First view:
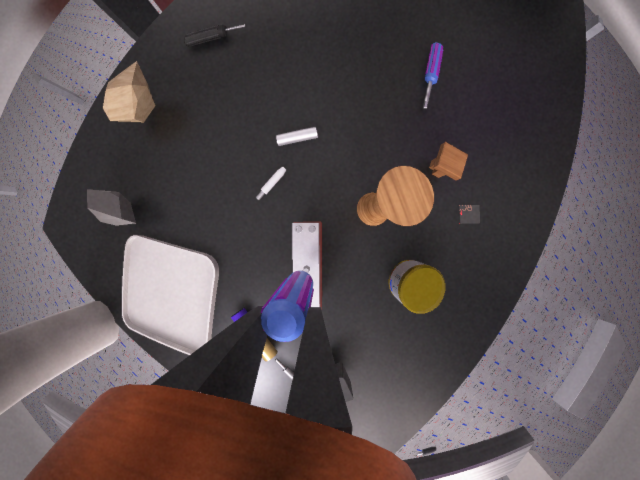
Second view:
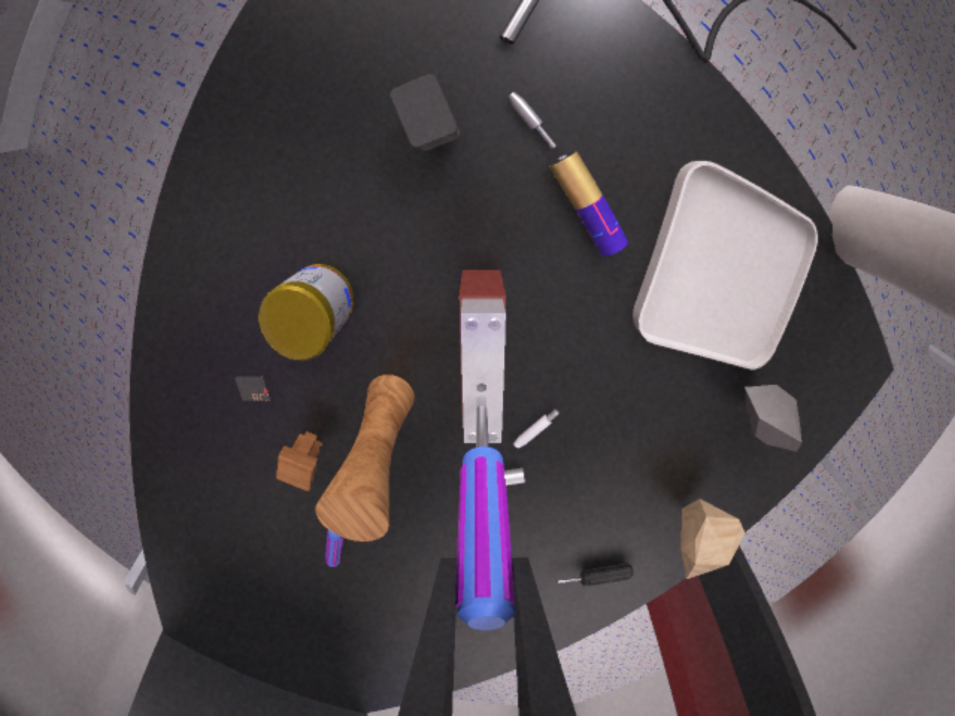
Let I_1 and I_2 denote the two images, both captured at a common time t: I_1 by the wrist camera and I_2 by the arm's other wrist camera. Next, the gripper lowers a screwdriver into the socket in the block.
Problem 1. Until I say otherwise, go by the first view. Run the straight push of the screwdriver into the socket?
Yes. It's lined up and straight, so guide it straight in.
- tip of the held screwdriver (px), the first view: (305, 271)
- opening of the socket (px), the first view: (306, 268)
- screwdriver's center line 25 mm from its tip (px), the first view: (303, 276)
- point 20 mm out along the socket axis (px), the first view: (304, 272)
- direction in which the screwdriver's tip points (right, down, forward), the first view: [0.01, -0.03, 1.00]
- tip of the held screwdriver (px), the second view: (481, 399)
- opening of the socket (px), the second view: (481, 387)
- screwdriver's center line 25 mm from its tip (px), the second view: (482, 428)
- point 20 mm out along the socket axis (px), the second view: (481, 408)
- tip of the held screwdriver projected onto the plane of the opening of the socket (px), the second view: (481, 387)
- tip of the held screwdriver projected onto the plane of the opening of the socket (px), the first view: (306, 269)
